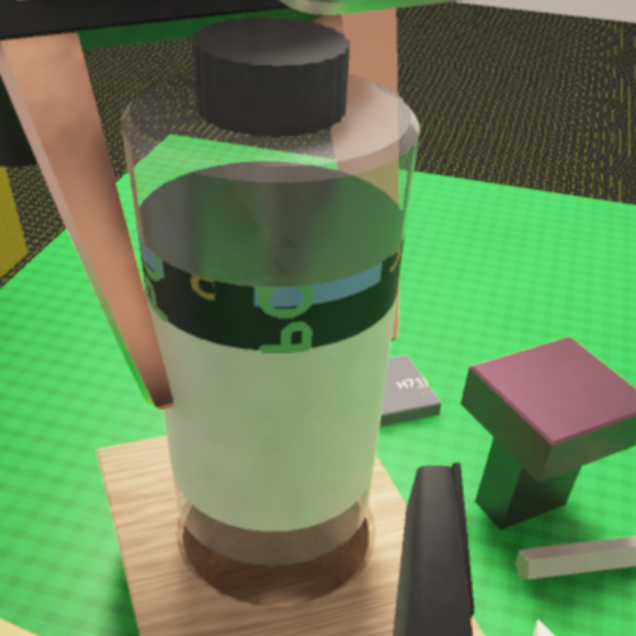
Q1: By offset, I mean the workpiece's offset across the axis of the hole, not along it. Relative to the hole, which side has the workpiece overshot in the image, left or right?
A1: Left
